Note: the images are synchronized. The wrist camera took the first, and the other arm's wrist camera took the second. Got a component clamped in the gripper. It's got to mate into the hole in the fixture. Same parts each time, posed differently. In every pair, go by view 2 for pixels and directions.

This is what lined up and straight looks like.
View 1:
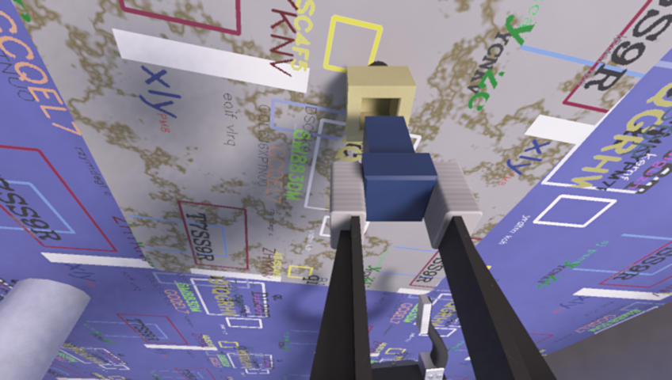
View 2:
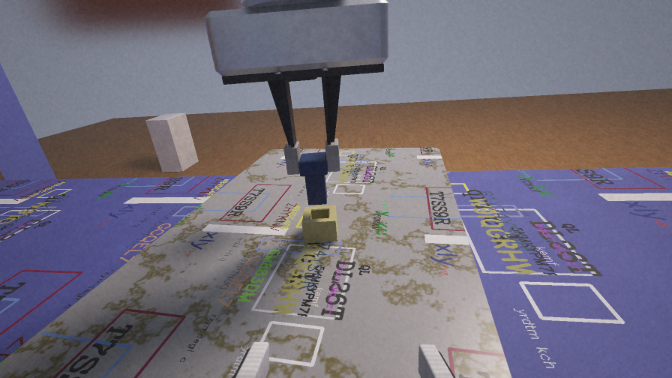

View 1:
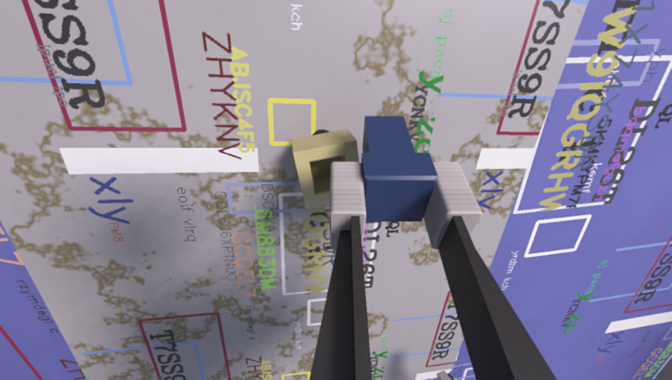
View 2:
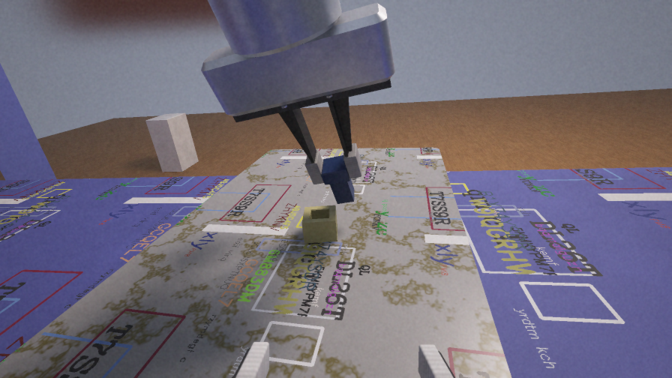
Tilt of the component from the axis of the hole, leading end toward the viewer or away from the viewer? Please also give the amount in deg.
Away, 17 deg

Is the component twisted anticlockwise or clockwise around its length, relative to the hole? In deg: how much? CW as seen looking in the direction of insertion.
Clockwise, 7 deg

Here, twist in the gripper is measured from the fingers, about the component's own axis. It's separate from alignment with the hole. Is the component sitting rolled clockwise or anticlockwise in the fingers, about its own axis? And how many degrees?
0 deg

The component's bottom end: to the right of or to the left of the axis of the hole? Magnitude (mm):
Right, 26.9 mm

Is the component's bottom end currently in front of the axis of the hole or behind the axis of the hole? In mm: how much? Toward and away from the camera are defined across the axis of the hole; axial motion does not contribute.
Behind, 17.7 mm

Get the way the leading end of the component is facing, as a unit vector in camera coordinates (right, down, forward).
[0.27, 0.71, 0.65]

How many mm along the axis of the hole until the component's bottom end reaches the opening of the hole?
5.7 mm

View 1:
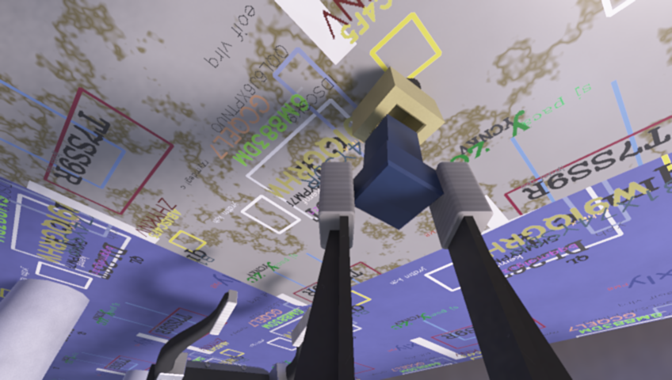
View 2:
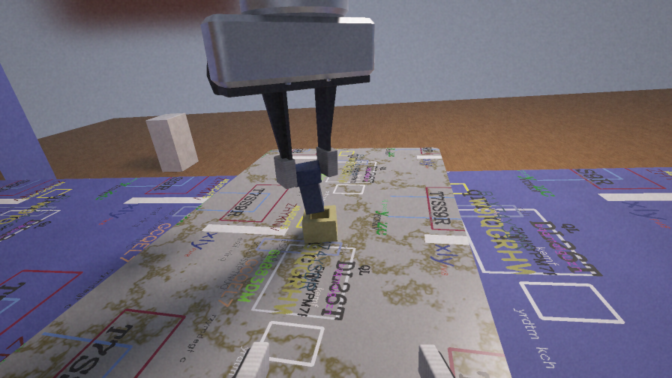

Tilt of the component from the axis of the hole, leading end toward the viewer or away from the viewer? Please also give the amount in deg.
Toward, 1 deg

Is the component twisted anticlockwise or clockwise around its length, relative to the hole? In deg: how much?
Anticlockwise, 3 deg

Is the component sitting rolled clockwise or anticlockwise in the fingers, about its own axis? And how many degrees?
Clockwise, 31 deg

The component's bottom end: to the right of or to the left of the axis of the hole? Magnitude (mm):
Left, 3.4 mm

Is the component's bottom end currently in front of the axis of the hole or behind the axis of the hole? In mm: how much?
In front, 2.0 mm

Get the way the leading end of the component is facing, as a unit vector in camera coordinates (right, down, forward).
[0.17, 0.90, 0.41]

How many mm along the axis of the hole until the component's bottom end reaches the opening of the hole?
6.0 mm

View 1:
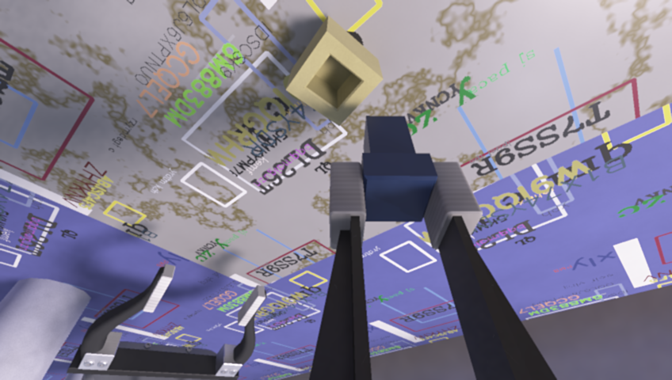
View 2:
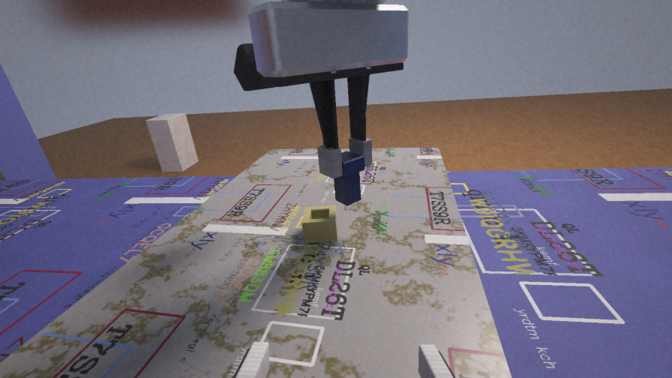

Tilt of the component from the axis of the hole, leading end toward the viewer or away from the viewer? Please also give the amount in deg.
0 deg

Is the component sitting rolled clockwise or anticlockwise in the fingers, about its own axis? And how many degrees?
0 deg

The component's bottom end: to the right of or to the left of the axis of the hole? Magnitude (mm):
Right, 27.7 mm

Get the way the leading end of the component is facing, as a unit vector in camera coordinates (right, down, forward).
[0.08, 0.91, 0.42]

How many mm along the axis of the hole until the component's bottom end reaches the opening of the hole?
11.2 mm

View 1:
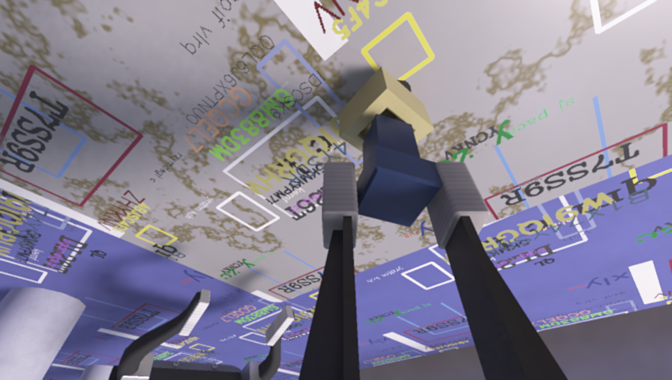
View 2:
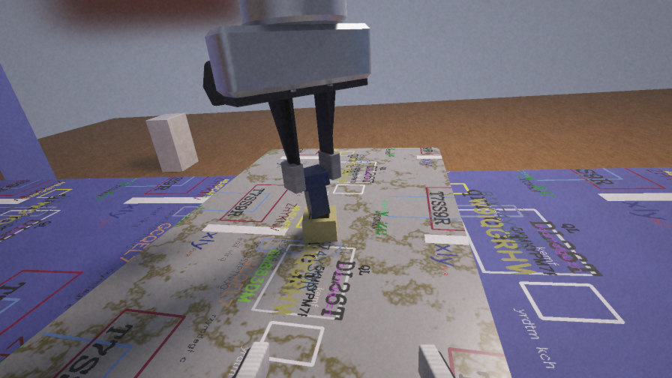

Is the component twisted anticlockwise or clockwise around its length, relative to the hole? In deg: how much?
Anticlockwise, 22 deg

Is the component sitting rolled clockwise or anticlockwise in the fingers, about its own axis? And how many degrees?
Clockwise, 17 deg

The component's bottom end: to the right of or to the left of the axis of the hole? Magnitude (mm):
Left, 0.2 mm

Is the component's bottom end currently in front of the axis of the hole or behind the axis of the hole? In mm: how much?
Behind, 0.1 mm

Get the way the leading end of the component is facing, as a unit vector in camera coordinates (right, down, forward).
[0.14, 0.90, 0.41]

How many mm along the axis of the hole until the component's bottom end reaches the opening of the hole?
0.8 mm
